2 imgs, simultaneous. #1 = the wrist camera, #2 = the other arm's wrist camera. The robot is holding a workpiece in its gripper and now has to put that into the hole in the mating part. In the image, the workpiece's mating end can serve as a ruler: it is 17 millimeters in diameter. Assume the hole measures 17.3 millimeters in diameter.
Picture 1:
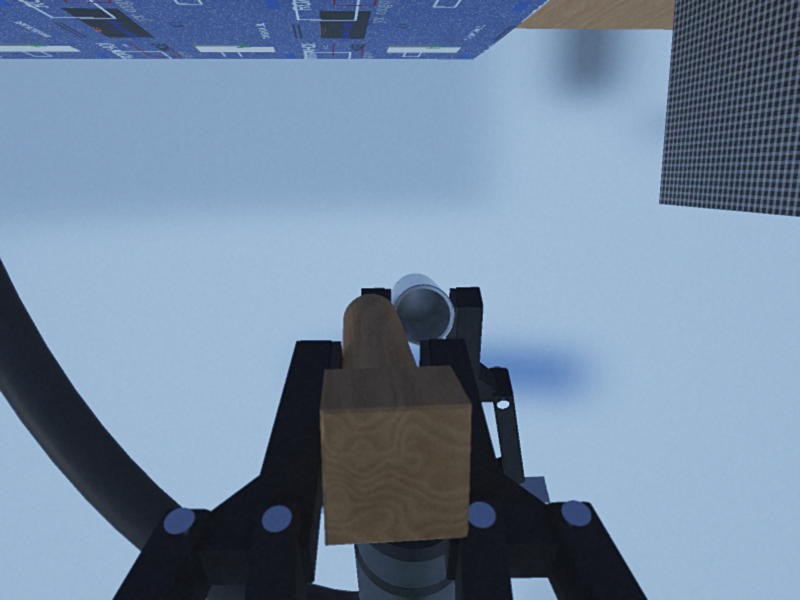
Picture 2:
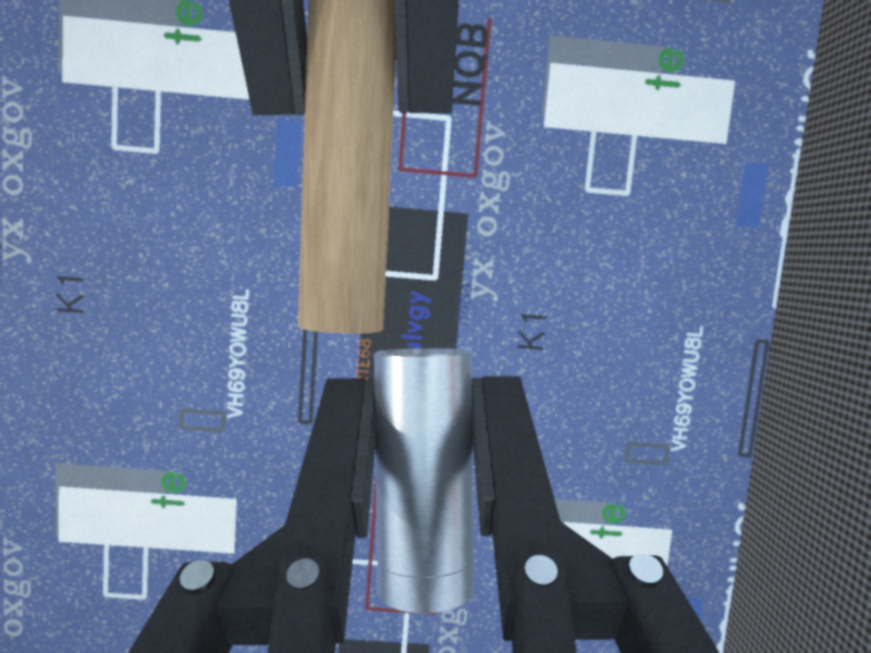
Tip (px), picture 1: (370, 320)
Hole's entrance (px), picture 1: (423, 315)
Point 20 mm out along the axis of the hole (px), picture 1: (427, 325)
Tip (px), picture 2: (341, 327)
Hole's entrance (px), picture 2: (423, 351)
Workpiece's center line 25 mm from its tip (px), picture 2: (346, 202)
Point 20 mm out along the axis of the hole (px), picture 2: (421, 253)
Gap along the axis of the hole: 5 mm
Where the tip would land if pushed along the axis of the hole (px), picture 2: (341, 352)
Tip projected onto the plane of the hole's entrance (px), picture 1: (371, 318)
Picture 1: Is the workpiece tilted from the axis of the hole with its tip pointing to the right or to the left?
Left
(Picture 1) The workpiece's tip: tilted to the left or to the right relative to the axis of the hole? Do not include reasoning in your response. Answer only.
Left
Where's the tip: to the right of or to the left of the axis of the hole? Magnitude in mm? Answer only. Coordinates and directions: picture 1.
17 mm left
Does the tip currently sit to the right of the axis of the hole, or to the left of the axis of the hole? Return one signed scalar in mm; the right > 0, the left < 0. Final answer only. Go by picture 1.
-17
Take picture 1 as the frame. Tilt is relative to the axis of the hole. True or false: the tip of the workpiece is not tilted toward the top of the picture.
False
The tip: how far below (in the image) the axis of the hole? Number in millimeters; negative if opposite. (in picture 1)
1
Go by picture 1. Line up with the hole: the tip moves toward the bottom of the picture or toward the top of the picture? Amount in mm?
1 mm up
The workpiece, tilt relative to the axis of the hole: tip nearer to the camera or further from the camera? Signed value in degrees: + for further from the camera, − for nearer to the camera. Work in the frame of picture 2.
6
